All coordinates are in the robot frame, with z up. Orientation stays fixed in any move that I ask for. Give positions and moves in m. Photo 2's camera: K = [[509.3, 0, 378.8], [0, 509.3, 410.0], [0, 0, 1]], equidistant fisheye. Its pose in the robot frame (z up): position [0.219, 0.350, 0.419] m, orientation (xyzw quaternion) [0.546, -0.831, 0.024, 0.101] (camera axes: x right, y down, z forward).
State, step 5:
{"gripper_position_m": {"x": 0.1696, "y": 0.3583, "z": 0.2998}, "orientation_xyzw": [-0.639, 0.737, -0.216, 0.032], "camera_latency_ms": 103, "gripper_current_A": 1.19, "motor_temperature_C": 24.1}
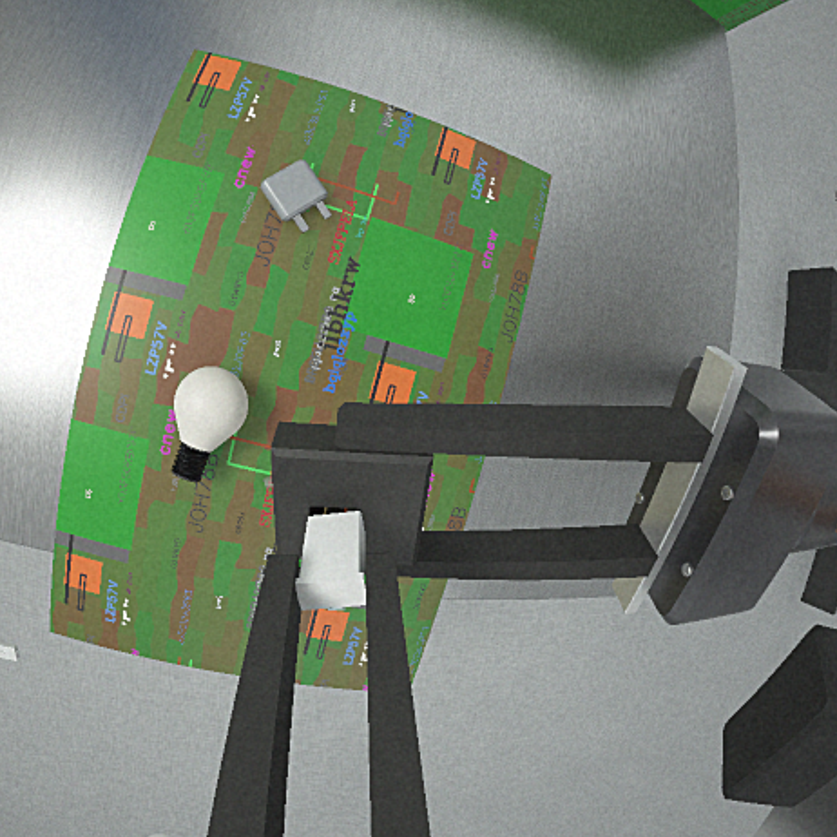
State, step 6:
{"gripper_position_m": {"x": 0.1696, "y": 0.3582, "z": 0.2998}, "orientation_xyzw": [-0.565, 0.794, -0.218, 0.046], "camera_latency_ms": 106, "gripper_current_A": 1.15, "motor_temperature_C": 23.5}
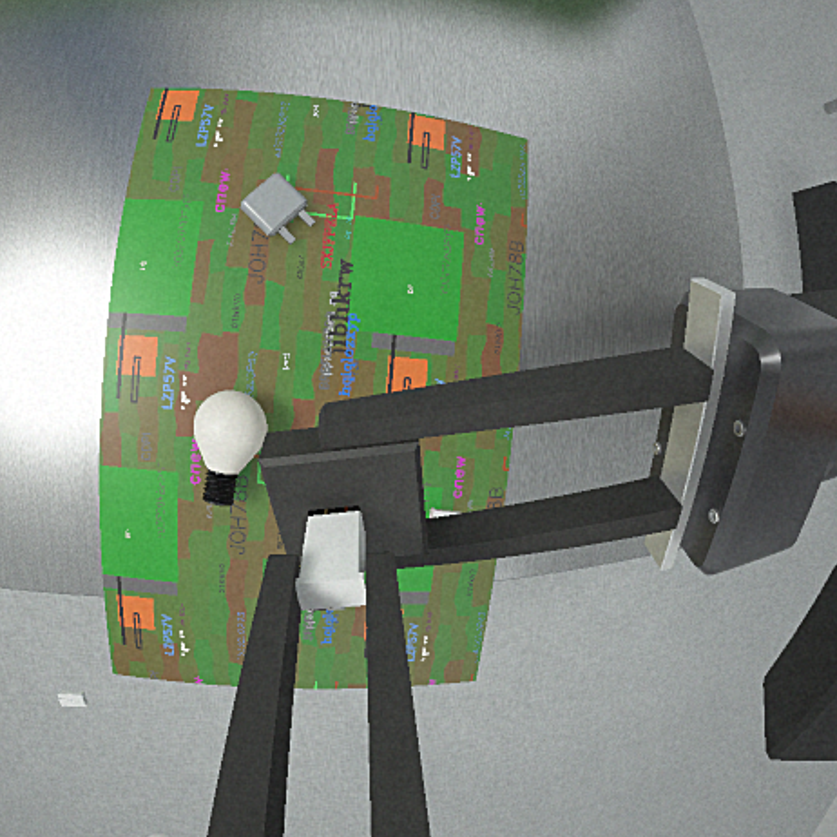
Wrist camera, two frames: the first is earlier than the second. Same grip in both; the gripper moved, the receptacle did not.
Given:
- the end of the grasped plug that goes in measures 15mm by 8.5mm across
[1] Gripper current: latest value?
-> 1.15 A
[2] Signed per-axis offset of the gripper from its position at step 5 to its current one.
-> {"x": 0.0000, "y": -0.0001, "z": 0.0000}
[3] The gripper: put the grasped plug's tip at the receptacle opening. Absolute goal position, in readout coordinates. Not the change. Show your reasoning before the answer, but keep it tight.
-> Now at {"x": 0.1696, "y": 0.3582, "z": 0.2998}
Move by {"x": 0.0002, "y": -0.0004, "z": -0.0048}
x: 0.1696 + 0.0002 = 0.1698
y: 0.3582 - 0.0004 = 0.3578
z: 0.2998 - 0.0048 = 0.2950
Answer: {"x": 0.1698, "y": 0.3578, "z": 0.2950}
